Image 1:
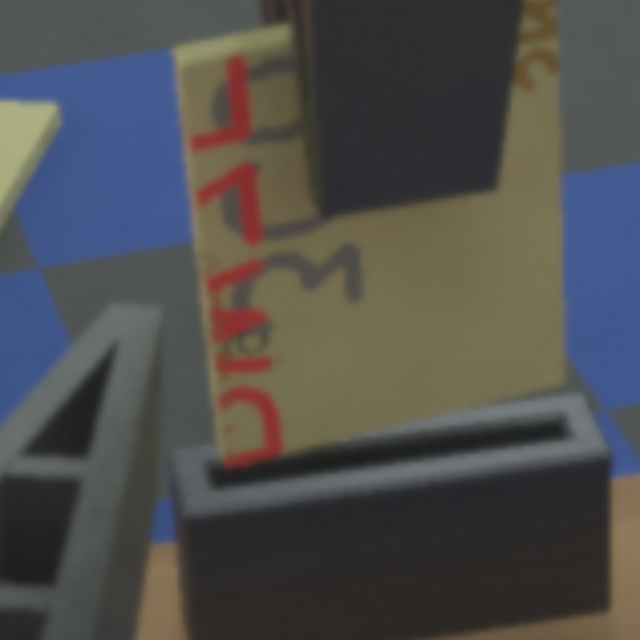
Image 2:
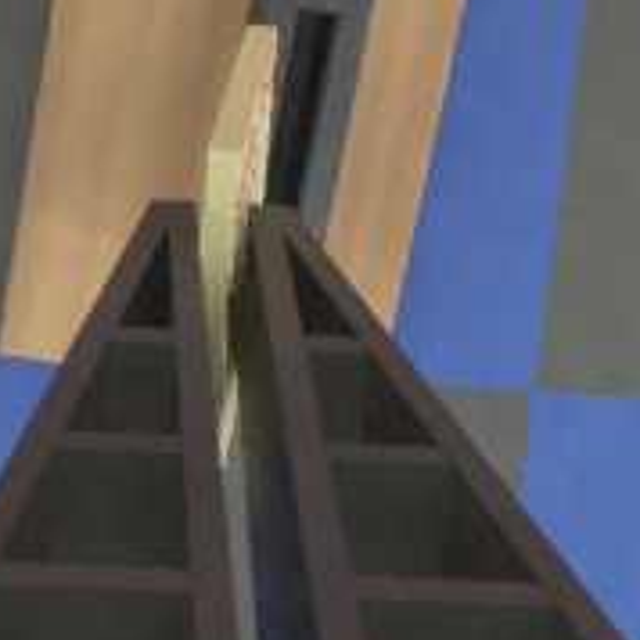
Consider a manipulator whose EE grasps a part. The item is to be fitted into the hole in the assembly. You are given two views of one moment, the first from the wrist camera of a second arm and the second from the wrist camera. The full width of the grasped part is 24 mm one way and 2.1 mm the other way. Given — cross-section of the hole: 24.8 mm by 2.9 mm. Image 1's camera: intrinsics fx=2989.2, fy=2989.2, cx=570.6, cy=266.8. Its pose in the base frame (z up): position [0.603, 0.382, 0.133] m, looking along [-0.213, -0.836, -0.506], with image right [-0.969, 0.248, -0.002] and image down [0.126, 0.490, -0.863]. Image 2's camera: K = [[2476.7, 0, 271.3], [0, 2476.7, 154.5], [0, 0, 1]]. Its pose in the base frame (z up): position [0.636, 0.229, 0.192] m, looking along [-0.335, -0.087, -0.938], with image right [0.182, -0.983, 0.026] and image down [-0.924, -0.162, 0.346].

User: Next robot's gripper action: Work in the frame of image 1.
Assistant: Tilt the part's rear end 6° to the far side, pivoting on its leading end. Twist it 6° clockwise, as seen from its rear end. Shift the part 2.9 mm to the far side. Then push it straight in.
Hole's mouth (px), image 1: (390, 449)
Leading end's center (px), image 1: (394, 417)
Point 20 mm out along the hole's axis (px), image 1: (380, 197)
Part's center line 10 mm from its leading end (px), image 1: (386, 300)
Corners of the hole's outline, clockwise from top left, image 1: (209, 463), (558, 414), (568, 436), (215, 486)
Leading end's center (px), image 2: (250, 182)
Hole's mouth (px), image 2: (286, 169)
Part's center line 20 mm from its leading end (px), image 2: (226, 273)
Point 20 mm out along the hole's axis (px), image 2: (295, 273)
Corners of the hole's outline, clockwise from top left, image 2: (298, 11), (336, 18), (274, 320), (238, 315)
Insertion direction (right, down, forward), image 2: [-0.03, -0.35, 0.94]
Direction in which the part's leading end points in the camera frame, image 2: [0.07, -0.29, 0.96]
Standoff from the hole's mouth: 4.5 mm
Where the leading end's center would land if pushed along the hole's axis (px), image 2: (249, 161)
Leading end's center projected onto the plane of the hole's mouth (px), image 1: (396, 472)
